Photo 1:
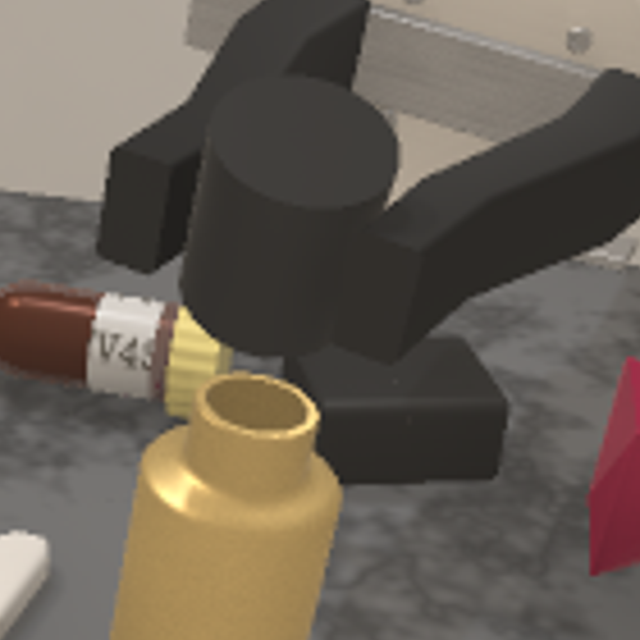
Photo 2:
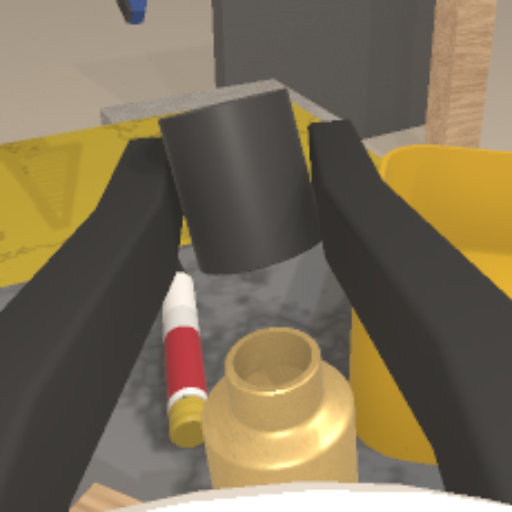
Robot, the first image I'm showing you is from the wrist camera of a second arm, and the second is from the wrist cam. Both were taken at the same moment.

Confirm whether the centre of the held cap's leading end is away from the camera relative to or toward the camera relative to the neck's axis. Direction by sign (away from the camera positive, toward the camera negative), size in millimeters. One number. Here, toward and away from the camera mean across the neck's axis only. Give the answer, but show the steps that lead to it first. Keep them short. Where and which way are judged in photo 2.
Photo 2: leading end at (262, 251), neck at (272, 357)
Photo 1: leading end at (265, 292), neck at (257, 404)
Let g be the gap along the axis, d the offset away from photo 2's camera, and s the offset to the right in photo 2
s ≈ 0.4 mm
In photo 2 it looks 21.3 mm out along the axis: 0.75 g + 0.66 d = 21.3
In photo 1 it looks 16.8 mm out along the axis: 0.87 g - 0.47 d + 0.14 s = 16.8
Solving: g = 22.7 mm, d = 6.4 mm
Answer: 6.4
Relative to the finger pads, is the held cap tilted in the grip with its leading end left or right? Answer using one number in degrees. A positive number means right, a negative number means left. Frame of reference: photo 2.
9
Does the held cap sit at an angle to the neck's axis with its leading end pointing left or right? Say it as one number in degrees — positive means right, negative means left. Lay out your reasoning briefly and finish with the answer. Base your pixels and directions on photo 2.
Leading end at (262, 251)
30 mm back along its center line: (225, 110)
If it were straight, that would be at (247, 118)
The difference has a component of 22.3 px left
At about 5.2 px/mm, that's 22.3 / 5.2 = 4.3 mm
Its back end leans asin(4.3 / 30) = 8° that way, so its leading end points right
Answer: 8
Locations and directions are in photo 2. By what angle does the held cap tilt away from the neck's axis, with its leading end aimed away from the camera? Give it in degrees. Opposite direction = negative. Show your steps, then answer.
If it were straight, the held cap would be seen about 56° from end-on
It's seen about 76° from end-on
Its back end leans 76 - 56 = 20° away from the camera, so its leading end points toward the camera
Answer: -20
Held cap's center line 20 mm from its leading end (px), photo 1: (290, 198)
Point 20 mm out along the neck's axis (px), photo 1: (280, 294)
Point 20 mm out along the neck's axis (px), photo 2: (264, 281)
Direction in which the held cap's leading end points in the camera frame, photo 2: [0.23, 0.96, 0.13]
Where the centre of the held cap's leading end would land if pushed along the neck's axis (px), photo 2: (272, 337)
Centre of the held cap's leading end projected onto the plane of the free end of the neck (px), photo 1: (239, 420)
